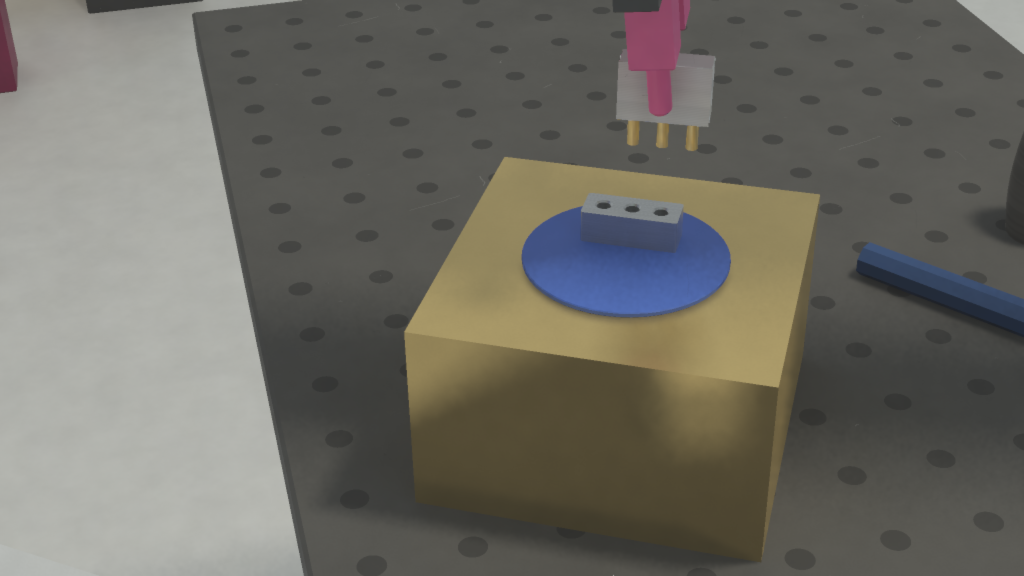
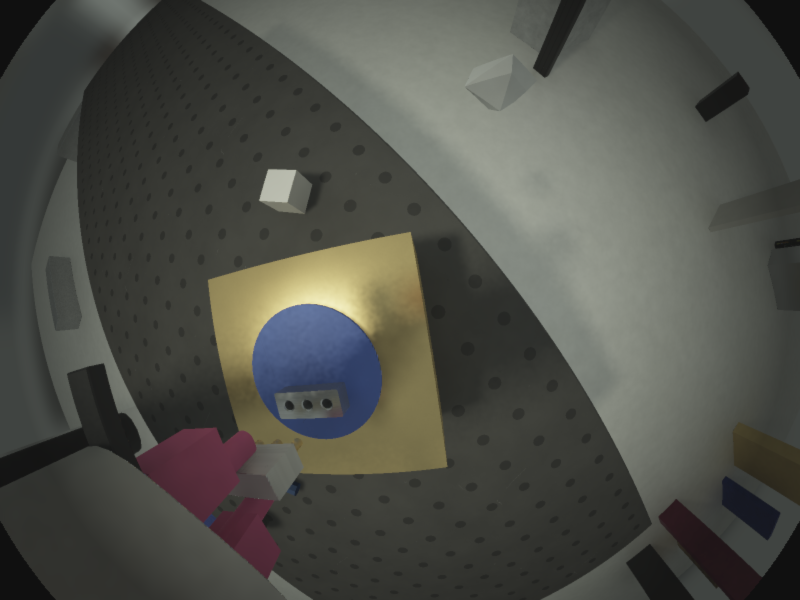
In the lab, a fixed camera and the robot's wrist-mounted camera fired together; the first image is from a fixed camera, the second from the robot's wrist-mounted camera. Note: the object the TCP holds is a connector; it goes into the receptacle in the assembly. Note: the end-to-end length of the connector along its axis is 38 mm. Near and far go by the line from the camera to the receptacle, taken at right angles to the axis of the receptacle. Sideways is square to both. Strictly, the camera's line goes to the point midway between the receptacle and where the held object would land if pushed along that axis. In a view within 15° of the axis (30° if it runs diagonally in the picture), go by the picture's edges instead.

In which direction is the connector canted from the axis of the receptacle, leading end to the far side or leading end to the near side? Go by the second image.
near side
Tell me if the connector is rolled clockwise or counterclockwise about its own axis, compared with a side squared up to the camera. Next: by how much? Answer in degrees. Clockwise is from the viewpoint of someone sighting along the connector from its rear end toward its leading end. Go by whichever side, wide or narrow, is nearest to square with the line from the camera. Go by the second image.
clockwise, 33 degrees
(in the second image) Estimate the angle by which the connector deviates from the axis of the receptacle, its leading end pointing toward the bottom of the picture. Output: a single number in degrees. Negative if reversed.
-1
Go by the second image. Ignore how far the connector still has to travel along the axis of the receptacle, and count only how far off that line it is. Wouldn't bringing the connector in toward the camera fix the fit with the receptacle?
Yes
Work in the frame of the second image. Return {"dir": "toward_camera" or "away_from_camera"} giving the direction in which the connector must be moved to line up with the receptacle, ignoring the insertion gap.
{"dir": "toward_camera"}
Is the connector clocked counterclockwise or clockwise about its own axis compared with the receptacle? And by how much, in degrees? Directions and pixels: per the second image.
counterclockwise, 4 degrees
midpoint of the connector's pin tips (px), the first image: [661, 145]
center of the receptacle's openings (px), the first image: [632, 207]
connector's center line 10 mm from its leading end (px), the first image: [663, 123]
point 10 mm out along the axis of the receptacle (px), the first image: [633, 186]
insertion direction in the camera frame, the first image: [0.01, 0.83, 0.55]
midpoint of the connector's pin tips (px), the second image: [278, 442]
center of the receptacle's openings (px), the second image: [307, 405]
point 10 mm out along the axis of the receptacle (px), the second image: [299, 411]
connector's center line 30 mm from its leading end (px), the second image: [247, 474]
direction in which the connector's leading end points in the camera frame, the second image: [0.10, -0.05, 0.99]
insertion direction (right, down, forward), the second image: [0.10, -0.02, 1.00]
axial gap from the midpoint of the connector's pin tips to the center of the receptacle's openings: 24.0 mm
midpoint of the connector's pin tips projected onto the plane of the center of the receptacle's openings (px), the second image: [297, 424]
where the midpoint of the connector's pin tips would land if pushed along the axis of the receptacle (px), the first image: [659, 196]
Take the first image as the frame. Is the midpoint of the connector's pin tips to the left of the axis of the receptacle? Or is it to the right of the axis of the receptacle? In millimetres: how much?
right, 11.1 mm
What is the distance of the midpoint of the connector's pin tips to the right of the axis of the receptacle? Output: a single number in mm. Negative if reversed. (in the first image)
11.1
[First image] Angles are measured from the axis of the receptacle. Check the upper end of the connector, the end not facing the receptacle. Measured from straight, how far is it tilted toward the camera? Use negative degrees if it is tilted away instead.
-2°
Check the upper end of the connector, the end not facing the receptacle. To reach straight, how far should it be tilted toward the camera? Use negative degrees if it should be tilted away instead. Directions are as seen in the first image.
2°
